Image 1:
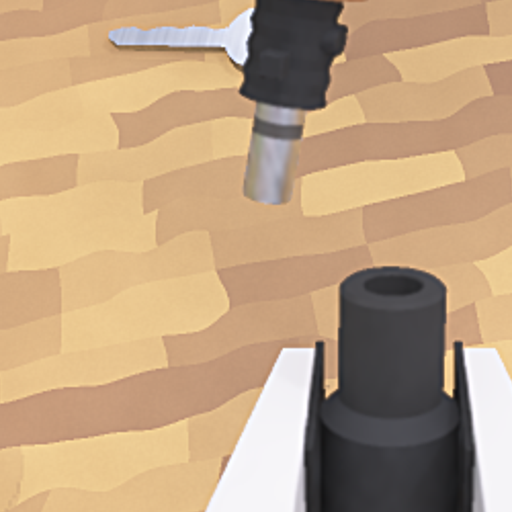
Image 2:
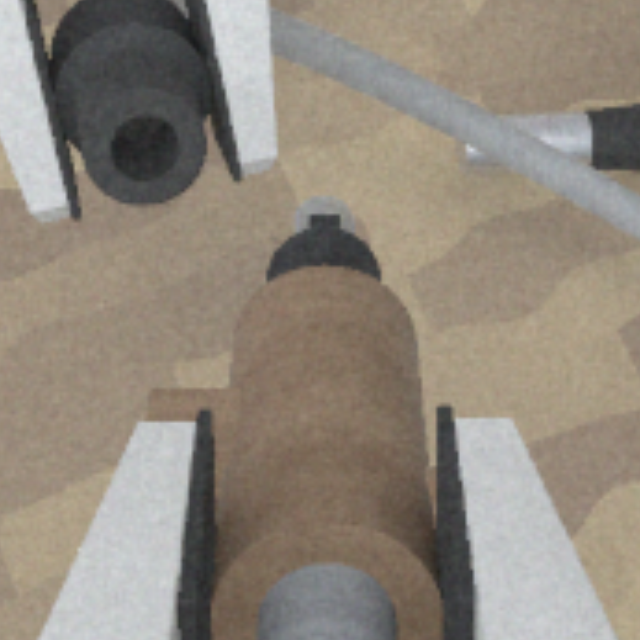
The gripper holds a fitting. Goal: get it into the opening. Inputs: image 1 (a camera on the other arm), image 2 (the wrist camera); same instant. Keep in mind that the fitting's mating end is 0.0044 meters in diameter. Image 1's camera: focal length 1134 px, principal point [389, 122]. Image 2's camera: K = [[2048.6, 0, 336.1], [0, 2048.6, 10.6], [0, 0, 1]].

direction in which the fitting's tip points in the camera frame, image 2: [-0.01, -0.33, 0.94]
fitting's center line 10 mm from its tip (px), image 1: [284, 86]
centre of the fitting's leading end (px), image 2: [323, 222]
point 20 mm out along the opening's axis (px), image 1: [397, 47]
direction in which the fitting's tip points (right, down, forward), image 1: [-0.18, 0.96, 0.22]
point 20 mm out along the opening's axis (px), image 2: [170, 260]

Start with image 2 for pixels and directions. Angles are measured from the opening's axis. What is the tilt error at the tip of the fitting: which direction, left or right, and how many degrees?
Right, 9°
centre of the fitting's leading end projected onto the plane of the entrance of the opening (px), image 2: [311, 193]
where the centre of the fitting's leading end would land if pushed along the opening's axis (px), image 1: [267, 255]

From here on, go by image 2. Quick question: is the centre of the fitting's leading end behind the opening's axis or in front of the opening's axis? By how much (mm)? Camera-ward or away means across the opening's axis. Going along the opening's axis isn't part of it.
7.4 mm behind

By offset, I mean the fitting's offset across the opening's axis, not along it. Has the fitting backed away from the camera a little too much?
Yes
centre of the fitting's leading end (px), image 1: [266, 196]
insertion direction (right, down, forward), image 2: [-0.17, -0.28, 0.94]
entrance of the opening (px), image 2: [145, 149]
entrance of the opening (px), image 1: [392, 284]
